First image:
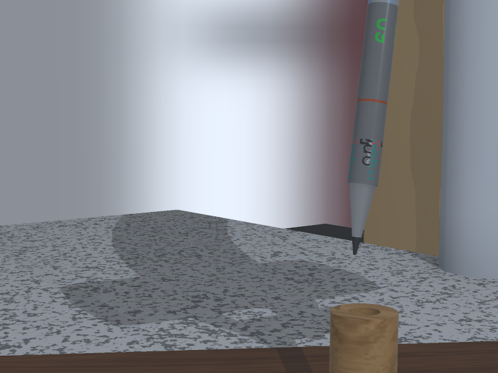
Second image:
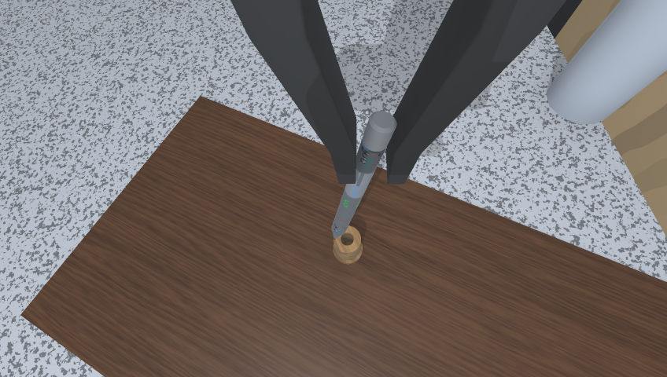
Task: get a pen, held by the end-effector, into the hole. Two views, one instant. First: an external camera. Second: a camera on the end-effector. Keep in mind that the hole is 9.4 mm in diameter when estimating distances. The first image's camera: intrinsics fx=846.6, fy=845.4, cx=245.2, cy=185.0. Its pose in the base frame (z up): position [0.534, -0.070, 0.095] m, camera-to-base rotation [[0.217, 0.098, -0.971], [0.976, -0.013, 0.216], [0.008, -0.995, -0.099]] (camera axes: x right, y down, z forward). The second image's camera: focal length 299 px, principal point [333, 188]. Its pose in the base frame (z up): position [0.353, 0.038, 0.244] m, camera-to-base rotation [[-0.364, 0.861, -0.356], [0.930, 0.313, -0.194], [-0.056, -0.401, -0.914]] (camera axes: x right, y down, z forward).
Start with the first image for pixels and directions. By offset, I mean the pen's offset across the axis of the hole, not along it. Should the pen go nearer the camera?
No
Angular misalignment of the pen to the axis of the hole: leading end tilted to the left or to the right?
left
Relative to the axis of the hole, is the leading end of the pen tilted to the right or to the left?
left
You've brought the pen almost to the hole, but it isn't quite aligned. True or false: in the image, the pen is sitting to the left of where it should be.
True
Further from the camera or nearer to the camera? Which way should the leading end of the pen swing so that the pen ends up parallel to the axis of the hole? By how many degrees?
10 degrees further
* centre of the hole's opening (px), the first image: [364, 311]
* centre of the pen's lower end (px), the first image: [354, 254]
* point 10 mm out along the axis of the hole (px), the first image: [365, 277]
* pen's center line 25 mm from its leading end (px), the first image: [364, 166]
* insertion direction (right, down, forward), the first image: [-0.01, 1.00, 0.10]
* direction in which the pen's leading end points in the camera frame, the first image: [-0.12, 0.99, -0.06]
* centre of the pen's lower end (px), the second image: [334, 239]
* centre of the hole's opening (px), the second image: [347, 239]
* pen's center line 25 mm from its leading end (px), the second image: [339, 225]
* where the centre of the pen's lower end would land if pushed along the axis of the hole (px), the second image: [335, 245]
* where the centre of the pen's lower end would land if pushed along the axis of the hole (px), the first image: [353, 318]
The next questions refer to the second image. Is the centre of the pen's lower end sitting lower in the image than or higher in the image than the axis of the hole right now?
lower
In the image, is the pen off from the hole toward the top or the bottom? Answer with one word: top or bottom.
bottom
